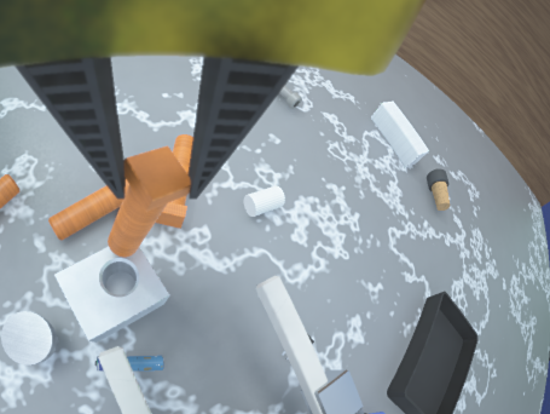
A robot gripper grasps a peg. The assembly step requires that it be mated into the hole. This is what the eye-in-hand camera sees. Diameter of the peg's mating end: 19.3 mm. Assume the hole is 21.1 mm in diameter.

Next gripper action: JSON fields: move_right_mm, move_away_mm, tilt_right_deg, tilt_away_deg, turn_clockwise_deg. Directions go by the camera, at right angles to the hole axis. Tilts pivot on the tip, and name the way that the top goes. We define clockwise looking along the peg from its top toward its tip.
{"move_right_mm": -4.9, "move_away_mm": -20.6, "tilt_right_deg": -13, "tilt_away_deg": -1, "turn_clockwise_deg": 0}
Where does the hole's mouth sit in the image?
(119, 277)
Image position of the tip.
(122, 243)
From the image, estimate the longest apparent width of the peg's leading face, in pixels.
26 px
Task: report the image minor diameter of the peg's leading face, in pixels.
23 px
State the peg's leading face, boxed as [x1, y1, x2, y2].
[110, 231, 135, 255]
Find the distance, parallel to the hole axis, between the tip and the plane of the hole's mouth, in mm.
Can't tell exactly from nearly end-on: roughly 0 to 9 mm. A side view would help.
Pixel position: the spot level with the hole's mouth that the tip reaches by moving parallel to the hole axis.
(122, 244)
